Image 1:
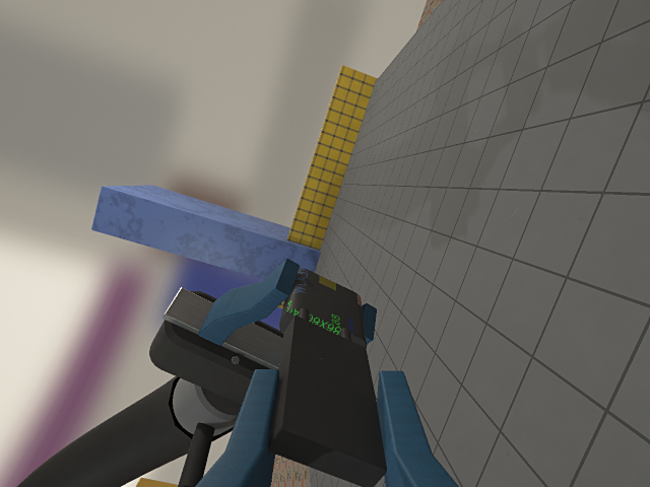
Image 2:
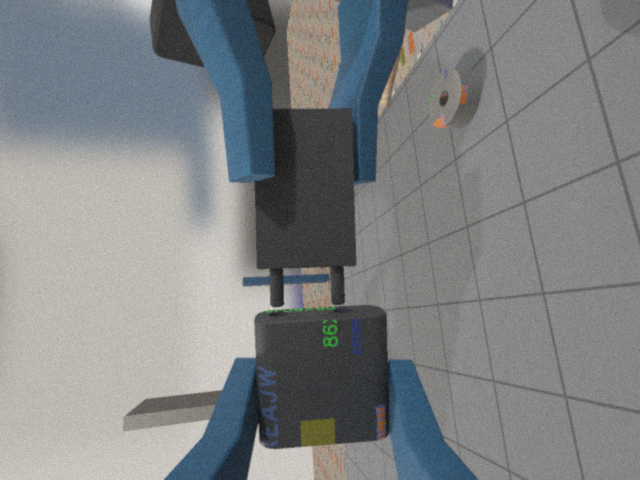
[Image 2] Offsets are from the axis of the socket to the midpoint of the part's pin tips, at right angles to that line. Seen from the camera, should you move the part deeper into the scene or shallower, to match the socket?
Shallower
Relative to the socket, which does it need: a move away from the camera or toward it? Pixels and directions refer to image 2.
toward
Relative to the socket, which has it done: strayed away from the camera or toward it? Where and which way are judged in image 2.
away
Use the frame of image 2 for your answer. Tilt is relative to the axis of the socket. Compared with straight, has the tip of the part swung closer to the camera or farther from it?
closer
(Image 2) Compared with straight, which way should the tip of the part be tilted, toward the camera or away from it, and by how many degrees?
Away from the camera, 4°
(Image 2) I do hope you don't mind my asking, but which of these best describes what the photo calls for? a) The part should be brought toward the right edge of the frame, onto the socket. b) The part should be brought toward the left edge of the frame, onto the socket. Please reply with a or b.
a
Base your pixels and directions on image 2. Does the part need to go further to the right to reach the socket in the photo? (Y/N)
Y
